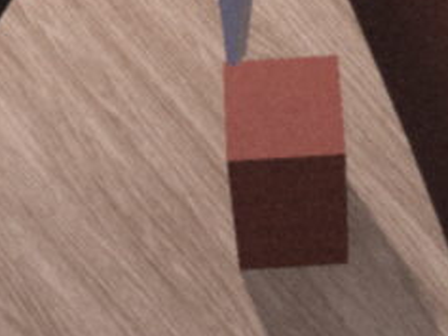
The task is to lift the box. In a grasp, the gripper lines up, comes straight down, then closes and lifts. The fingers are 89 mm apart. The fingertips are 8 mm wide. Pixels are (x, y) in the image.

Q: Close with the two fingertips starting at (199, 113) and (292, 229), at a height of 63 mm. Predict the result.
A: It slips out as the fingers close.
